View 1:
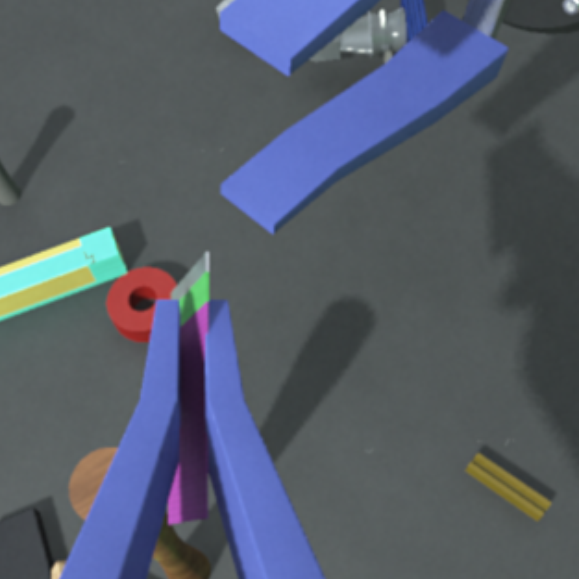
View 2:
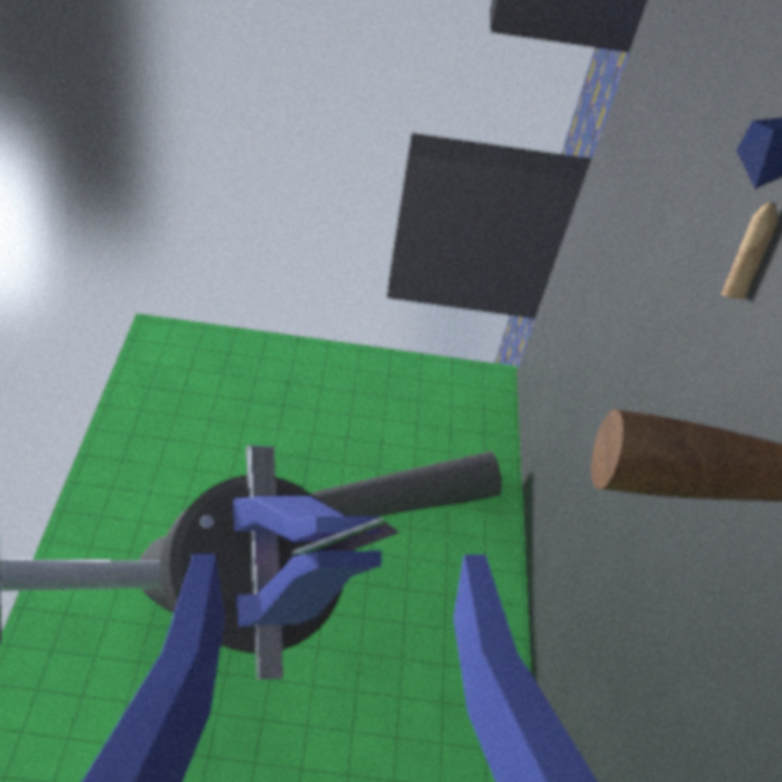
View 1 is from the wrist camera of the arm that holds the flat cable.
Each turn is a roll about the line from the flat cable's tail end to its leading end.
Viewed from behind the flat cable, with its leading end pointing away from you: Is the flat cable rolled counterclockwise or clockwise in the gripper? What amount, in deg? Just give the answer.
18 degrees clockwise
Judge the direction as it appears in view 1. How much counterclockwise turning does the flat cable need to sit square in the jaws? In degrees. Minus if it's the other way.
+18
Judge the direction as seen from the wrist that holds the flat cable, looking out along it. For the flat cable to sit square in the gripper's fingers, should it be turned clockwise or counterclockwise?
Counterclockwise
